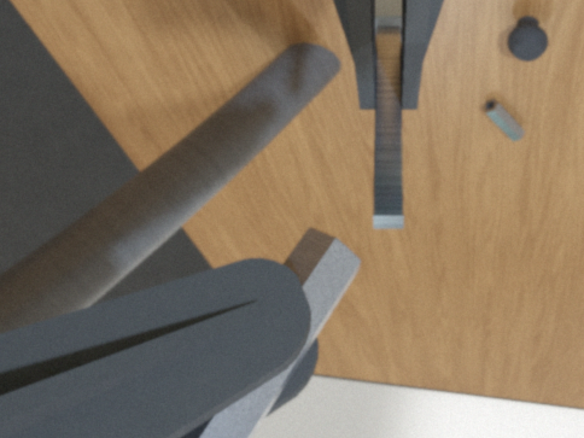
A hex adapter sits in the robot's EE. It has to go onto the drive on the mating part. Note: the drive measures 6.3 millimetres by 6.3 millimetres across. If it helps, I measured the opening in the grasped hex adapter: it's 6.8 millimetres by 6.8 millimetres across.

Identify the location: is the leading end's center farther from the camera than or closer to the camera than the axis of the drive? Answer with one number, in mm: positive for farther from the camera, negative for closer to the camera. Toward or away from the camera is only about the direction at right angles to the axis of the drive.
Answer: 1
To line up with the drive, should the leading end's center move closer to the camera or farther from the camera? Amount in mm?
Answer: closer, 1 mm
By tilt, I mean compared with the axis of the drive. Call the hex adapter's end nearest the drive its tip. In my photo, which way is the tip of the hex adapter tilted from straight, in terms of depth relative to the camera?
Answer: Toward the camera
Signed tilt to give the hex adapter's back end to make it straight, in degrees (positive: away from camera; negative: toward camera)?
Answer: -3°
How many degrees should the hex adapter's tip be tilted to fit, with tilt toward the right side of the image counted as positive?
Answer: -31°
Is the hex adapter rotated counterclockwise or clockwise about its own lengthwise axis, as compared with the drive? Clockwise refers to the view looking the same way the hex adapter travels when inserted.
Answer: counterclockwise
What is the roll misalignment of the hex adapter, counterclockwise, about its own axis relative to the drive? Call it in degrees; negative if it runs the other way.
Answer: 22
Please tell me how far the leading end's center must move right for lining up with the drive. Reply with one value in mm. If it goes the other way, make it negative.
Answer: 11
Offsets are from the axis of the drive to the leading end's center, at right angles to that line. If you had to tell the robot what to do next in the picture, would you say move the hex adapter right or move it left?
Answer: I'd say move it right.
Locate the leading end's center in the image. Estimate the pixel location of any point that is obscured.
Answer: (334, 248)
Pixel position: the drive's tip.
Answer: (388, 222)
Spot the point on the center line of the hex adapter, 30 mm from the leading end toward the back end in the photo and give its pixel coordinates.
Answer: (241, 386)
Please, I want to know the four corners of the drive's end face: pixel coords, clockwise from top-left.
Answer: (373, 215), (404, 215), (403, 228), (373, 228)
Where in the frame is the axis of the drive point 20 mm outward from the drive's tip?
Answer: (388, 319)
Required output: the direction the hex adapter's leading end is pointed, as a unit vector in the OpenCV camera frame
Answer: [0.51, -0.69, 0.50]
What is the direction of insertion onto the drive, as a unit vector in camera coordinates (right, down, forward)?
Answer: [0.00, -0.79, 0.61]
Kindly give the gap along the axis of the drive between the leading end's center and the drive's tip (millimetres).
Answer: 6 mm
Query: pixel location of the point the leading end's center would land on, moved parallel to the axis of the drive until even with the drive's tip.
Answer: (336, 222)
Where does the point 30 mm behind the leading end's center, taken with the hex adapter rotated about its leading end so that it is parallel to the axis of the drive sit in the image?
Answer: (325, 411)
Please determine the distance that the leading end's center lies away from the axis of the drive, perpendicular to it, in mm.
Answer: 11 mm
